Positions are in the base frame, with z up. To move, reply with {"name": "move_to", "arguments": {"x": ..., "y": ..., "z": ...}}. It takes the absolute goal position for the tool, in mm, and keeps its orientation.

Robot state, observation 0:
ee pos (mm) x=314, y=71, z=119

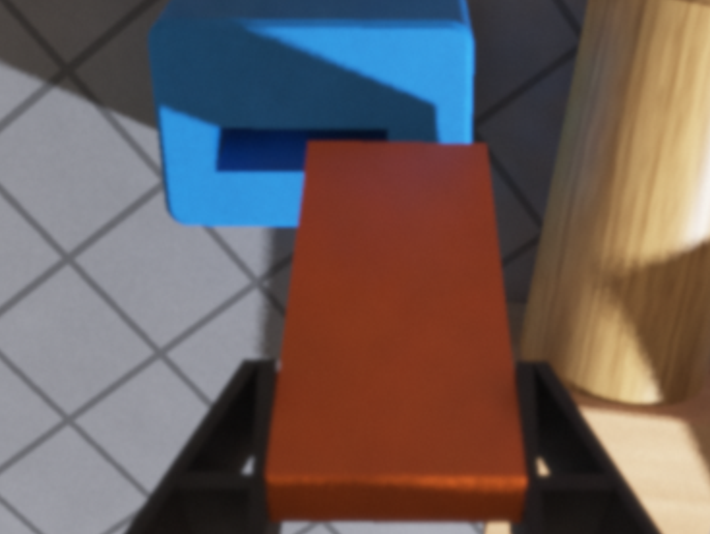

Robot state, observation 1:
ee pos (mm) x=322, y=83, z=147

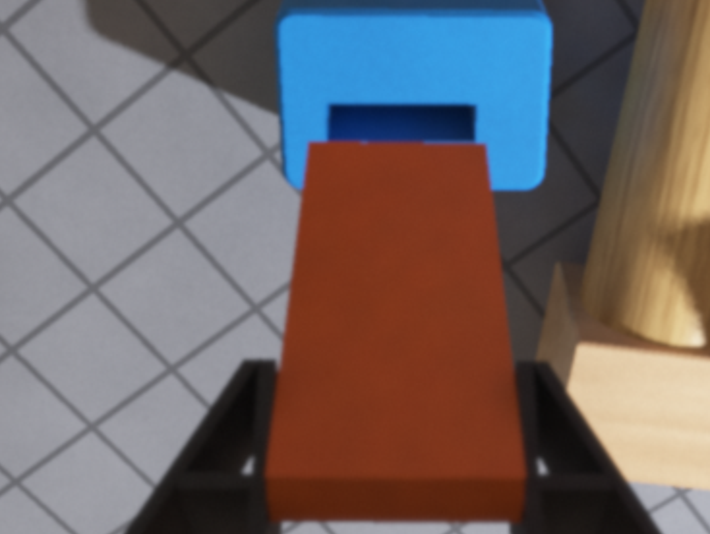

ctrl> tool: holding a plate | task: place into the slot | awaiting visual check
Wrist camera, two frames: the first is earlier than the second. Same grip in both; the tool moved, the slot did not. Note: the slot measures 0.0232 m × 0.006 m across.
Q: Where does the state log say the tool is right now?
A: x=322, y=83, z=147
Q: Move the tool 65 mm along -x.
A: {"name": "move_to", "arguments": {"x": 257, "y": 83, "z": 147}}
